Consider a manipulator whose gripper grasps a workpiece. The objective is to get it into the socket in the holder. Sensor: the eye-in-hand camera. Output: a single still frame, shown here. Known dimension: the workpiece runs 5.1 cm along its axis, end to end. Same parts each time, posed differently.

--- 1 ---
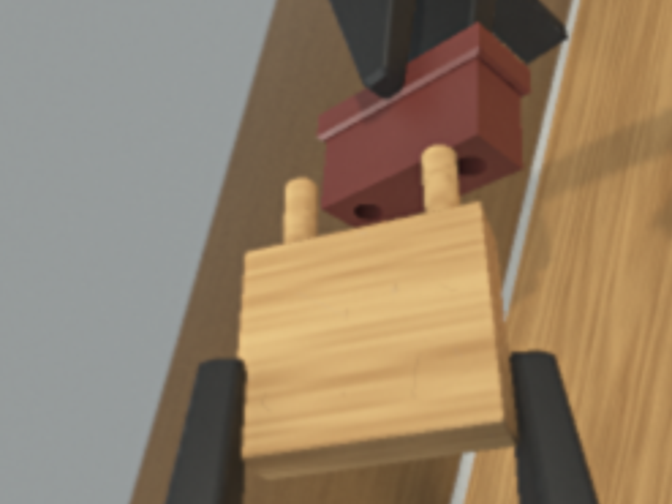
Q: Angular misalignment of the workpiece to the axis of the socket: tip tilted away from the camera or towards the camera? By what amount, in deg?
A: Away, 5°
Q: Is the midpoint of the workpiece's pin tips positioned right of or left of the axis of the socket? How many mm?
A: Left, 9 mm
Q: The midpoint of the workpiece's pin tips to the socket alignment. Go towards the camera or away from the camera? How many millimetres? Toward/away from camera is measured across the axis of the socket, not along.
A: Away, 11 mm
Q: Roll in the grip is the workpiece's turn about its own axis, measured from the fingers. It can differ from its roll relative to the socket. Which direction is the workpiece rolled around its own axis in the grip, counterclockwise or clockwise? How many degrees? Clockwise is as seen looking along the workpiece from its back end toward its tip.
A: Counterclockwise, 19°
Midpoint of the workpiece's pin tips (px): [368, 170]
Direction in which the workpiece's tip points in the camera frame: [-0.03, -0.86, 0.51]

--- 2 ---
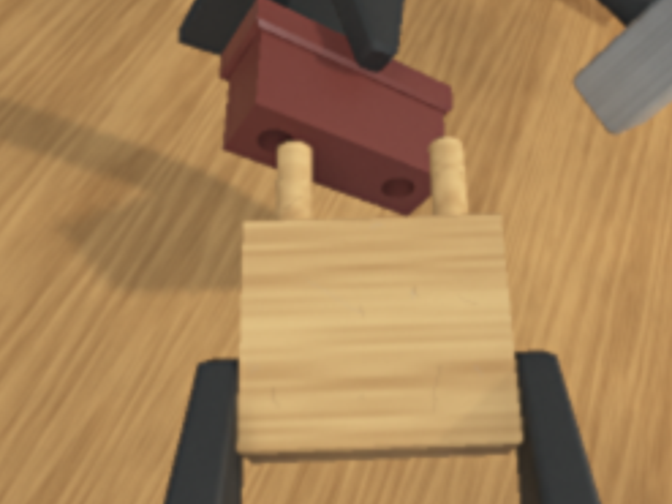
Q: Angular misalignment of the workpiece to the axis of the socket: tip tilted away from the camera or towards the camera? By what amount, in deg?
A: Towards, 11°
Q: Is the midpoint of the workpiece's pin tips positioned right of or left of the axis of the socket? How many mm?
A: Right, 5 mm
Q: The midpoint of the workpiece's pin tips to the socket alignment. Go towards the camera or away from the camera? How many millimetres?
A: Away, 9 mm
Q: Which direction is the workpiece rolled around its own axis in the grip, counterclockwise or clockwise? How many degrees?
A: 0°
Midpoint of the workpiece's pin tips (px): [370, 145]
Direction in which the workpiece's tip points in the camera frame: [-0.04, -0.94, 0.34]

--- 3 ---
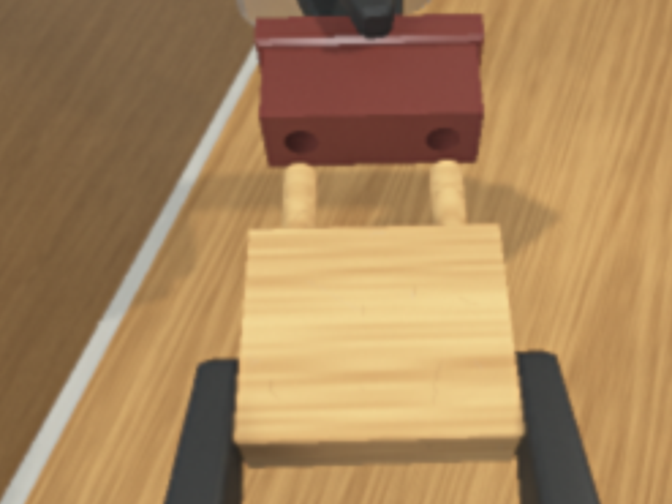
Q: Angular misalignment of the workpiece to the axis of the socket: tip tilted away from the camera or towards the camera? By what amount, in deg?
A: 0°
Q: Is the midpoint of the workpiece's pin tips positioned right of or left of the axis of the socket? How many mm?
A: 0 mm
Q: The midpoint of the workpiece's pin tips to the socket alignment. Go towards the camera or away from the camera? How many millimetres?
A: 0 mm
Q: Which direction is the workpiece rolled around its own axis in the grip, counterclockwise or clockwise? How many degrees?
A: 0°
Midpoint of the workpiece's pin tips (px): [373, 170]
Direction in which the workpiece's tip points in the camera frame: [-0.03, -0.86, 0.51]

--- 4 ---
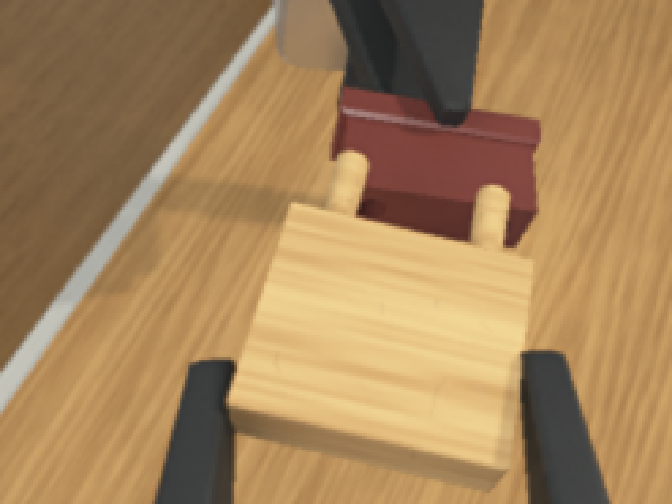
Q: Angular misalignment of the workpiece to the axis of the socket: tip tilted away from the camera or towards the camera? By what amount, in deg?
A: Away, 2°
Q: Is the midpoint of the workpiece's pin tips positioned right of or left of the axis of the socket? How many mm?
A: Left, 2 mm
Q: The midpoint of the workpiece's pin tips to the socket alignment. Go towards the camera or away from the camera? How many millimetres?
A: Away, 20 mm
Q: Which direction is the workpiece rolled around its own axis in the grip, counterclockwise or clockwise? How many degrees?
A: Clockwise, 8°
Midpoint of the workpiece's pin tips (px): [423, 176]
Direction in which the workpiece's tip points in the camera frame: [0.19, -0.83, 0.52]

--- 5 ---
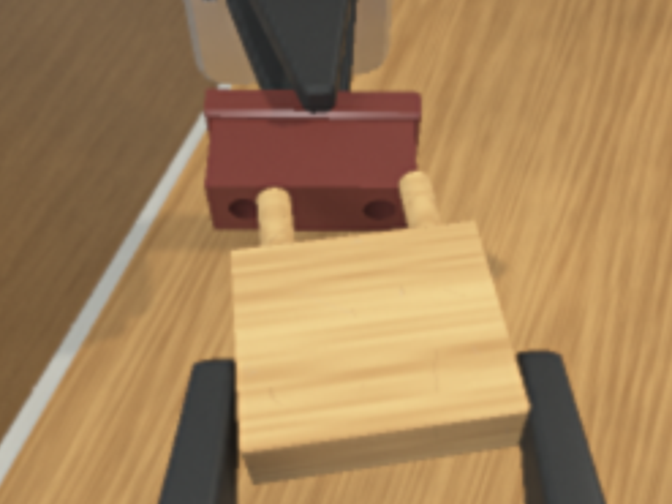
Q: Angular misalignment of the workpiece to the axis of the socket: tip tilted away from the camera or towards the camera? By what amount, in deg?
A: Away, 5°
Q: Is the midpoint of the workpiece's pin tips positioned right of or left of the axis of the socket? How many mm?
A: Right, 6 mm
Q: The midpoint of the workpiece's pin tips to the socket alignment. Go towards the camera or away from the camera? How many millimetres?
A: Away, 9 mm
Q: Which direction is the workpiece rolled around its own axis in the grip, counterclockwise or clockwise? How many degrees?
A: 0°
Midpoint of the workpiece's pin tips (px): [344, 189]
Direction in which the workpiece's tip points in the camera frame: [-0.15, -0.79, 0.60]
